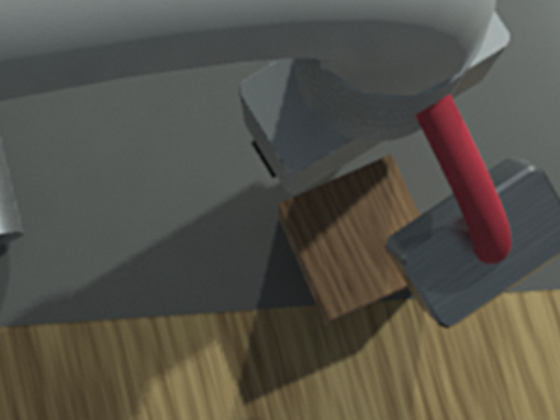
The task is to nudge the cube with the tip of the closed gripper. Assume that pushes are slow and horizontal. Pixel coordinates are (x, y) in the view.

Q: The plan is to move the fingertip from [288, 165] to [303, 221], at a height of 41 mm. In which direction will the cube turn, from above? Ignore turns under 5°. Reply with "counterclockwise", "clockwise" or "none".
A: counterclockwise
